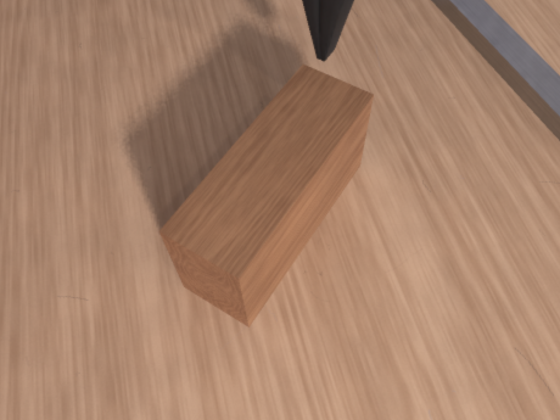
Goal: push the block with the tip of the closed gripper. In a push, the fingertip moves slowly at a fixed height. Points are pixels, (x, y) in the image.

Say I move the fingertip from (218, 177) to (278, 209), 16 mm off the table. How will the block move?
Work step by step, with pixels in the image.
In the image, it goes mostly right.
The center of mass is at (276, 193). Projected to the push's height, it's at (277, 208).
The push's line passes through the center of mass.
Pushing right, through the center of mass, slides it with almost no turn.
Answer: It slides along with almost no turn.
